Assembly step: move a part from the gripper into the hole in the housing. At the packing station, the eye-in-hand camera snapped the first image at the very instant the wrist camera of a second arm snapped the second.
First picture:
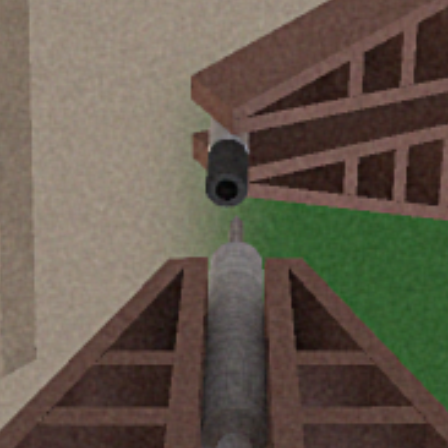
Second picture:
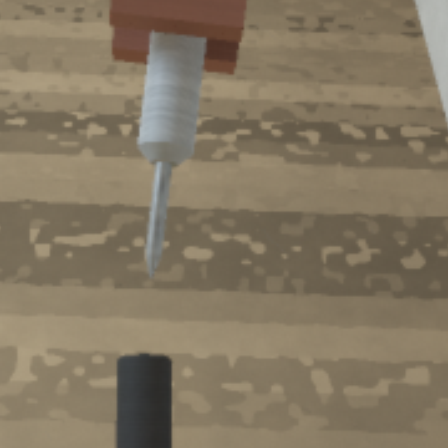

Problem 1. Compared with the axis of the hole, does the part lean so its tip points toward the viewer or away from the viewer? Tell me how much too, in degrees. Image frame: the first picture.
Away, 6°
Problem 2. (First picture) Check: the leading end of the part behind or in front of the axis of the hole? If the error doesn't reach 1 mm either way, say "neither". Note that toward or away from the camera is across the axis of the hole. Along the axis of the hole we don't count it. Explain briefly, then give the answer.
The first picture: tip at (236, 216), hole at (226, 190)
The second picture: tip at (150, 278), hole at (144, 356)
Let g be the gap along the axis, d the offset away from the first picture's camera, and s the offset to the right in the first picture
s ≈ 1.4 mm
In the first picture it looks 3.4 mm out along the axis: 0.47 g + 0.88 d - 0.01 s = 3.4
In the second picture it looks 8.3 mm out along the axis: 0.99 g + 0.12 s = 8.3
Solving: g = 8.2 mm, d = -0.5 mm
Answer: neither
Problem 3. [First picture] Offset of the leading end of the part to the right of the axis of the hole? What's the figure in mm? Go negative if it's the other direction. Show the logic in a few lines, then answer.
Tip at (236, 216), hole at (226, 190)
Gap along the axis ≈ 8.2 mm
Pushed straight in, it lands at (237, 186)
Its miss has a component of 10.6 px to the right
Scale that way ≈ 7.4 px/mm
Offset = 10.6 / 7.4 = 1.4 mm
Answer: 1.4
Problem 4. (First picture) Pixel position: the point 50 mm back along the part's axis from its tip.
(234, 445)
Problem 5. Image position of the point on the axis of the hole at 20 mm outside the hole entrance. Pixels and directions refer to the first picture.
(223, 269)
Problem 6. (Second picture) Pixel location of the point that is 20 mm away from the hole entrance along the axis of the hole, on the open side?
(146, 174)
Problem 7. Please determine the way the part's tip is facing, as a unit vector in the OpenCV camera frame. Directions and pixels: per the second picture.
[-0.10, 0.98, -0.19]
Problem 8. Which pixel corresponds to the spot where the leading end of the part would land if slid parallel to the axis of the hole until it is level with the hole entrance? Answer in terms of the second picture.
(150, 355)
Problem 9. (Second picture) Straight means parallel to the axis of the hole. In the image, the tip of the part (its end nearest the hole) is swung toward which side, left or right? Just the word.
left
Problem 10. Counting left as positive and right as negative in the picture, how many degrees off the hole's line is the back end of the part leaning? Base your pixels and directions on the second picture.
-6°
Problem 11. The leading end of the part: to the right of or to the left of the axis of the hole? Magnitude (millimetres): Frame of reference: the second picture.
Right, 0.6 mm
